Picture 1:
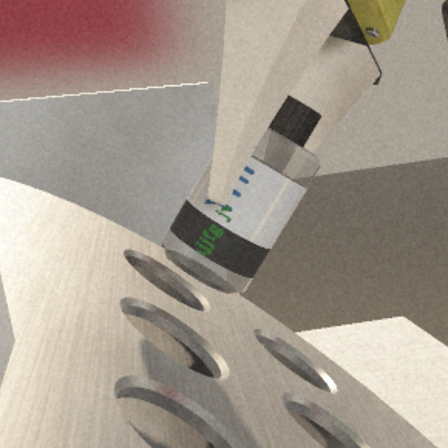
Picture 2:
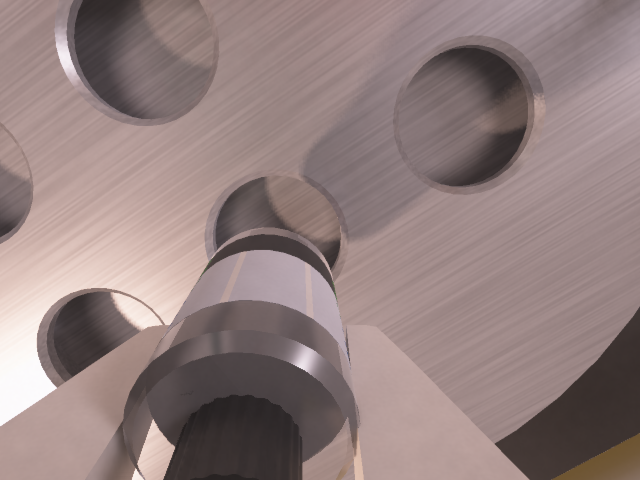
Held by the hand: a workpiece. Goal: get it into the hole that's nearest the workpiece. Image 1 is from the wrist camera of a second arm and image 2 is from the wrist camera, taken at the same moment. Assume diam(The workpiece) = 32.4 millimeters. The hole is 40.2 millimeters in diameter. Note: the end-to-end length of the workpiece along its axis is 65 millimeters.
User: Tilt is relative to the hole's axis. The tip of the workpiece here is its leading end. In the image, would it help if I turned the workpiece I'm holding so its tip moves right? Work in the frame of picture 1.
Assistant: No

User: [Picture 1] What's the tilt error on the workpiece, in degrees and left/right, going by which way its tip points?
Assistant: 4° right

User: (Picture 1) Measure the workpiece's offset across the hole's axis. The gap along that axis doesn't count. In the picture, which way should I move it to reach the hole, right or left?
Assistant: right

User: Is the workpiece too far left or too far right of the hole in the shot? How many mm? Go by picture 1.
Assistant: Left, 5.6 mm

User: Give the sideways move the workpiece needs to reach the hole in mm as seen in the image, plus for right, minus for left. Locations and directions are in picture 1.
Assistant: +5.6 mm

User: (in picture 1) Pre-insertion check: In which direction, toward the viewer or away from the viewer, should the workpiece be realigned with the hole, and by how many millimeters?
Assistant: Toward the viewer, 2.2 mm
